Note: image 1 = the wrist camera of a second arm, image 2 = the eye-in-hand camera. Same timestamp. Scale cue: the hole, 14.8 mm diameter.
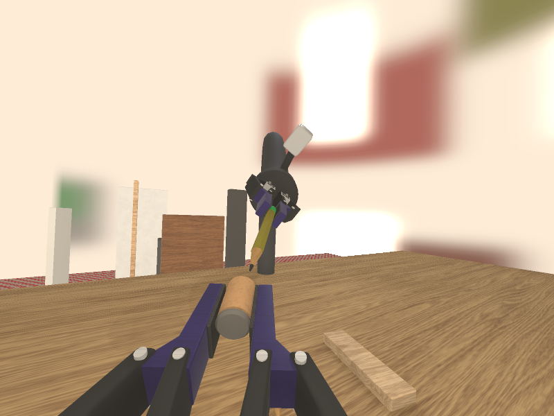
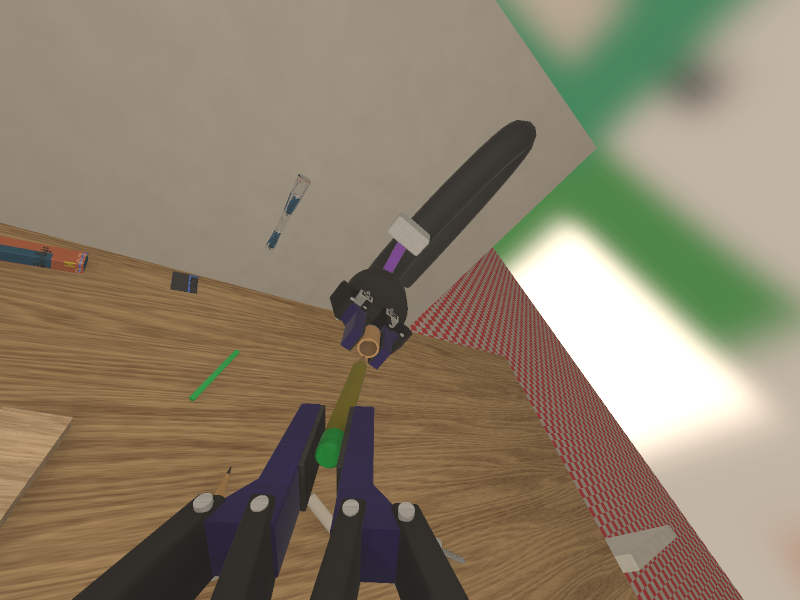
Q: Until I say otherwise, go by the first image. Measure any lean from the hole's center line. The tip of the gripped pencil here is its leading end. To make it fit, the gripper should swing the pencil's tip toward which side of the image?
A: Right
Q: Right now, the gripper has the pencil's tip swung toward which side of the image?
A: Left
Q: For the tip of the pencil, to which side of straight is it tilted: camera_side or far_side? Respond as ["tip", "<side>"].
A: ["tip", "far_side"]
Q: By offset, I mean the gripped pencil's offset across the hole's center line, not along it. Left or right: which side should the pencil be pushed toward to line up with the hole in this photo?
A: left
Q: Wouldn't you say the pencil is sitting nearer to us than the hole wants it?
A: Yes
